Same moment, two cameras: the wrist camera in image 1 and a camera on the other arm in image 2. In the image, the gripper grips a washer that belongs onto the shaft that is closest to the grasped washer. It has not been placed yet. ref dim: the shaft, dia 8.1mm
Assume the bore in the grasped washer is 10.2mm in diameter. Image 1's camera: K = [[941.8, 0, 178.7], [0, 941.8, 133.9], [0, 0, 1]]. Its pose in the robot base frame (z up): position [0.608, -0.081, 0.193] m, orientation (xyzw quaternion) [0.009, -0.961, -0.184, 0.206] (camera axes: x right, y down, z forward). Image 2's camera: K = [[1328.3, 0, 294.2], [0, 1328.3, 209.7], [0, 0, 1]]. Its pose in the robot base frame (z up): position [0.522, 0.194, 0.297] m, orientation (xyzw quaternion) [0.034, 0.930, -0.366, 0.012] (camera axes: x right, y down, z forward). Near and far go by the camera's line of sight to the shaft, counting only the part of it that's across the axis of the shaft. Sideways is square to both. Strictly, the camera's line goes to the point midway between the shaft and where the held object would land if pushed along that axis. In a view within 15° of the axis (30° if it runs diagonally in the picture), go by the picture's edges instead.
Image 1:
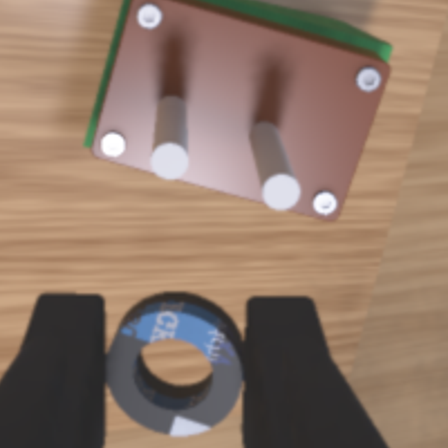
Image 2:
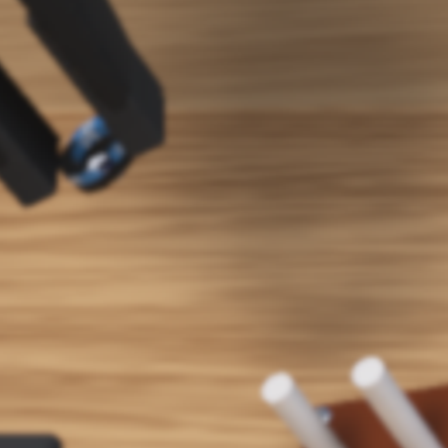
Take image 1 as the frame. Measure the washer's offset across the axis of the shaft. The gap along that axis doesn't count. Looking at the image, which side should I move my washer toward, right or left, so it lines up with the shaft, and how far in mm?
Left, 2 mm

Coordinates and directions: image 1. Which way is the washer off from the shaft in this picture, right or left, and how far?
Right, 2 mm
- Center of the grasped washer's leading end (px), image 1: (179, 350)
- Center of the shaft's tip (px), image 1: (169, 161)
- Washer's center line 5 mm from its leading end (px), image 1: (174, 369)
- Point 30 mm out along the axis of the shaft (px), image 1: (167, 209)
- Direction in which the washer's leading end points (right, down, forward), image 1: [0.14, -0.28, 0.95]
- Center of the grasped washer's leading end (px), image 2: (109, 162)
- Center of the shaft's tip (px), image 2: (276, 387)
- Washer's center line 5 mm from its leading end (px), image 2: (93, 147)
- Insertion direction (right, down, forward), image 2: [0.45, 0.65, 0.61]
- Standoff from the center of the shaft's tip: 83 mm
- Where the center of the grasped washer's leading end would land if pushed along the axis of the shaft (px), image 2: (284, 384)
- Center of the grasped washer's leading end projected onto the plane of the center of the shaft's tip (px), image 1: (180, 161)

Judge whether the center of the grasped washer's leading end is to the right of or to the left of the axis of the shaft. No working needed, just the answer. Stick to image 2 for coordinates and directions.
Right

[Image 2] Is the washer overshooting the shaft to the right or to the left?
right
